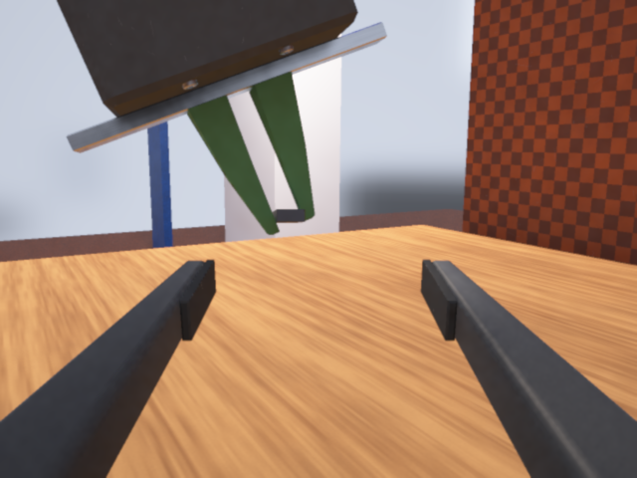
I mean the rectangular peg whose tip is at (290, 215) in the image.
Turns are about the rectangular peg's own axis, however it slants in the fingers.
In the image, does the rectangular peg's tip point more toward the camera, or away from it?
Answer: Toward

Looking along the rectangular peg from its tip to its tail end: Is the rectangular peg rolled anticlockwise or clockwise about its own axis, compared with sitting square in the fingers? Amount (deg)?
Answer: 22° clockwise
